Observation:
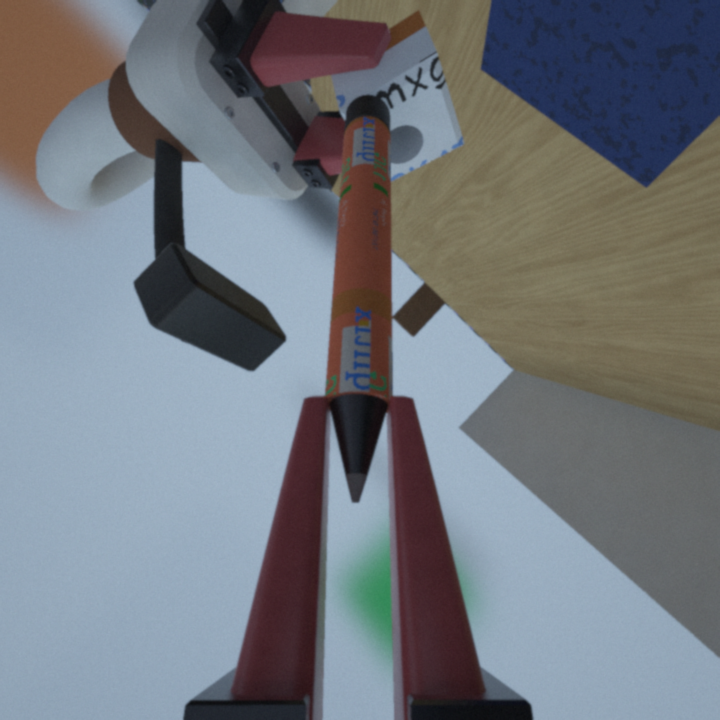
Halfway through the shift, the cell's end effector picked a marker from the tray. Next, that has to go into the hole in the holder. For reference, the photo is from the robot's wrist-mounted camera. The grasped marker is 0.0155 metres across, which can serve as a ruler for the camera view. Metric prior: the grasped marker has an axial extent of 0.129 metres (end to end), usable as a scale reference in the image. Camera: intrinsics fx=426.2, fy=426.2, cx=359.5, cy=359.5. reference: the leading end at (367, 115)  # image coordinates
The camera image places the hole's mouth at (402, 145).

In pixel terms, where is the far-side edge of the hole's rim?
(406, 162)
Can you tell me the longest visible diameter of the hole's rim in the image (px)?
45 px
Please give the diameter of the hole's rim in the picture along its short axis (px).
35 px
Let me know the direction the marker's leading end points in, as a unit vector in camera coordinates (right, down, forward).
[0.03, -0.88, 0.48]
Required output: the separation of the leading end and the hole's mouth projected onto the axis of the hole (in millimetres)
3 mm
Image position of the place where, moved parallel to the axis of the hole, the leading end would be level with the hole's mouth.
(366, 109)
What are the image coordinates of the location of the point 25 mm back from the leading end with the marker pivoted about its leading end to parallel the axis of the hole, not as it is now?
(381, 166)
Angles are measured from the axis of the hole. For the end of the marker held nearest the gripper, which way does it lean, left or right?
left
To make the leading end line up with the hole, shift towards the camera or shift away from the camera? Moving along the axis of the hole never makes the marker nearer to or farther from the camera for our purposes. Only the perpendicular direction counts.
away
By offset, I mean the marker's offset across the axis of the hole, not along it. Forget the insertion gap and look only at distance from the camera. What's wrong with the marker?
Too close to the camera.
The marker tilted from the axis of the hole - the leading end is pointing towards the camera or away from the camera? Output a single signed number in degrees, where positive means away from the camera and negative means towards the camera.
7
